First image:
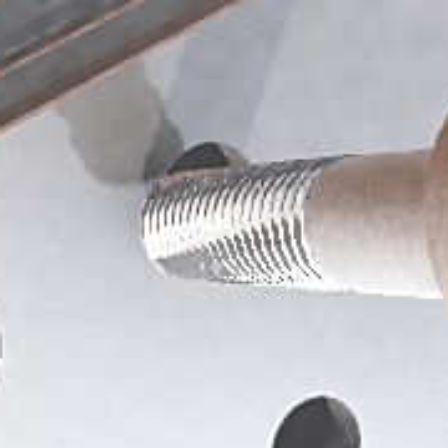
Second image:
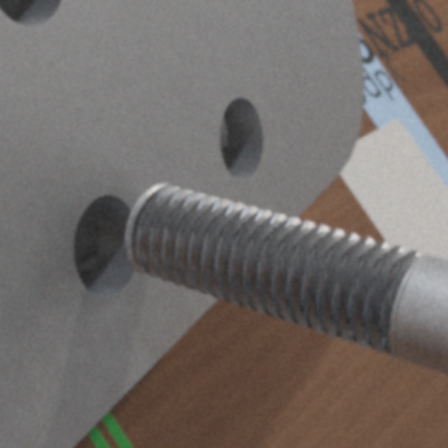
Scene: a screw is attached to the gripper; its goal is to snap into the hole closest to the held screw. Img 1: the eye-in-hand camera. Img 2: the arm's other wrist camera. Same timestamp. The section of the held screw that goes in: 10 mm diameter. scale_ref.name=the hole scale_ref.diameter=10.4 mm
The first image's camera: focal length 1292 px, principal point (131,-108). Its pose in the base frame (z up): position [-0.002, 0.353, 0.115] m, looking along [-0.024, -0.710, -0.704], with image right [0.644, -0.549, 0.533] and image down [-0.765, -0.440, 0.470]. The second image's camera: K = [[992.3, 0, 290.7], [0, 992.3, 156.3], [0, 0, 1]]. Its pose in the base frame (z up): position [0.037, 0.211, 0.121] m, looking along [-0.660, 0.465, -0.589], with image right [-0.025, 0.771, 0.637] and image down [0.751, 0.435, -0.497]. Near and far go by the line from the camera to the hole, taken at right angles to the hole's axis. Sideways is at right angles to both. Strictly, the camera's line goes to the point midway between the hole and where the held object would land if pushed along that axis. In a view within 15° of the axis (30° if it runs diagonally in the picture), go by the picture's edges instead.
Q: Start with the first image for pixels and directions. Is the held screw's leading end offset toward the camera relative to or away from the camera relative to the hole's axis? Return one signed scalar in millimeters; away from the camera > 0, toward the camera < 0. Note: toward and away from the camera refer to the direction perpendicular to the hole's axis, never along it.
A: -2.7
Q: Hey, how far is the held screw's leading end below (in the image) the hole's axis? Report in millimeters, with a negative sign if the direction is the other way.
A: 3.4
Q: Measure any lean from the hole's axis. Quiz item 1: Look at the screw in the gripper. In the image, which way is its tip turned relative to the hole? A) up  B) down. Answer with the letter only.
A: B
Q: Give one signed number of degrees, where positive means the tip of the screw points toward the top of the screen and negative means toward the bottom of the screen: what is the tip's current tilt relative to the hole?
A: -11
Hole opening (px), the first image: (210,195)
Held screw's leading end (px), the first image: (185,224)
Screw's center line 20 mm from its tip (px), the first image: (293,223)
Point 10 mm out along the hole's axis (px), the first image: (260,218)
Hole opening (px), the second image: (107,245)
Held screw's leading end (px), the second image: (153,227)
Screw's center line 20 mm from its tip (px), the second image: (319,277)
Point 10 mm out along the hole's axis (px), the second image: (188,249)
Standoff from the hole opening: 2.8 mm
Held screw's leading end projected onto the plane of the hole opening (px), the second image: (132,226)
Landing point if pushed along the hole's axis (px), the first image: (172,218)
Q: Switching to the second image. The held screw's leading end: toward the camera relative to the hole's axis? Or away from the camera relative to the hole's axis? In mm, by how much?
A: 3.8 mm away
